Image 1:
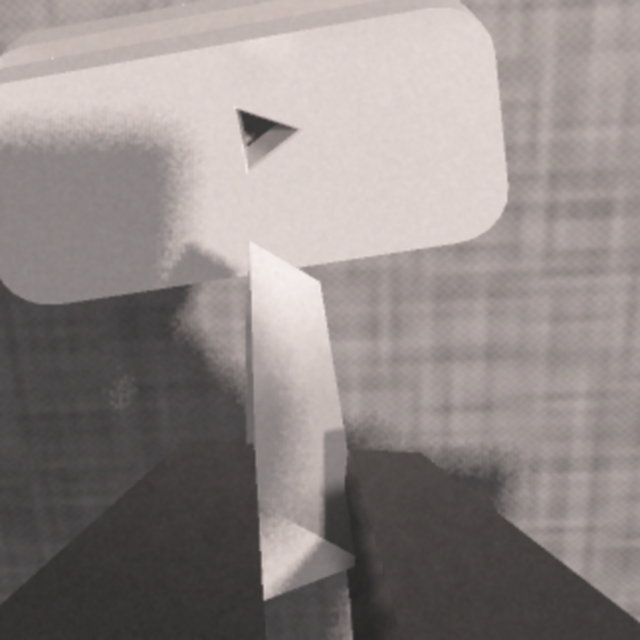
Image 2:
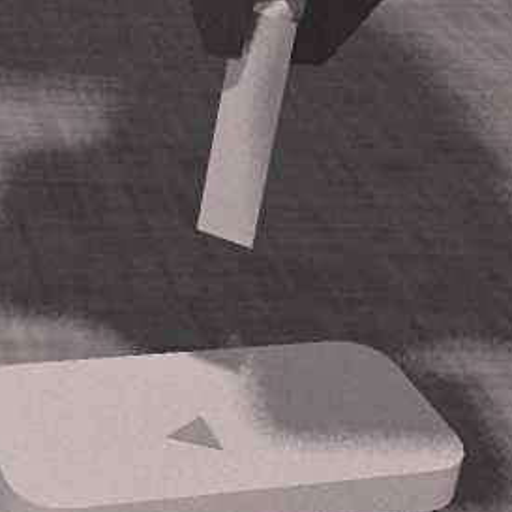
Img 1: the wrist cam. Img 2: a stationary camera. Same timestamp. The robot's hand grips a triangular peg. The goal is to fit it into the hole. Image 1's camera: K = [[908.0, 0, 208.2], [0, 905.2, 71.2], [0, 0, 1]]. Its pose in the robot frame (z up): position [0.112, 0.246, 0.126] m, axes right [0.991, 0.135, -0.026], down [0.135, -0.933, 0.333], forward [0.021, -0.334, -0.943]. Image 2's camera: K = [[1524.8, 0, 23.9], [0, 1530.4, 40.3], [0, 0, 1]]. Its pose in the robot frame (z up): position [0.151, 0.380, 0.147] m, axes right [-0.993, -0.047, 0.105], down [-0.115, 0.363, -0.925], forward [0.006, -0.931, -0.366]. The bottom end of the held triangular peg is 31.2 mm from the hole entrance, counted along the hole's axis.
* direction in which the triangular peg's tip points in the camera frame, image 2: [-0.11, 0.91, 0.40]
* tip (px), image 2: (230, 231)
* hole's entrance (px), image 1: (261, 136)
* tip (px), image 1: (271, 279)
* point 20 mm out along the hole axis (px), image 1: (266, 214)
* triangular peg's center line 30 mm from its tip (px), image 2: (270, 21)

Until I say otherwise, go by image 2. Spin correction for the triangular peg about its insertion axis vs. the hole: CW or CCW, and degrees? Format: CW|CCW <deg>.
CCW 13.3

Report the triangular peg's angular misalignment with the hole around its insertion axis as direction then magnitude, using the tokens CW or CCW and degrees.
CW 13.3

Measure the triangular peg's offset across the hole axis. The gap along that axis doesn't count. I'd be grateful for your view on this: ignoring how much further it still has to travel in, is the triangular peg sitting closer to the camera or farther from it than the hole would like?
farther
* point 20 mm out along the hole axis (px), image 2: (218, 307)
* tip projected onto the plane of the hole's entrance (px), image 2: (195, 429)
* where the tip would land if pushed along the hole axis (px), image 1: (261, 141)

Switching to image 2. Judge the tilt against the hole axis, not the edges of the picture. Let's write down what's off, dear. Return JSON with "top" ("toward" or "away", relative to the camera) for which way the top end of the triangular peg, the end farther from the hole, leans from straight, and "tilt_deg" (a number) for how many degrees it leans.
{"top": "toward", "tilt_deg": 2.0}

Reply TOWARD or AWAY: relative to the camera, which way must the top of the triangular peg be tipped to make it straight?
AWAY

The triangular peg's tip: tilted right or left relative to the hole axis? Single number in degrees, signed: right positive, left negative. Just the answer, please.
-1.0

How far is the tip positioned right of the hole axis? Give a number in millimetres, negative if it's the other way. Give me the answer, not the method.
0
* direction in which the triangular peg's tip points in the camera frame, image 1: [0.03, -0.30, 0.95]
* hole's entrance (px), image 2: (196, 432)

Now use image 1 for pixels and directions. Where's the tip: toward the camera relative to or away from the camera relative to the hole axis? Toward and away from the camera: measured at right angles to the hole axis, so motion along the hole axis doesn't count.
away
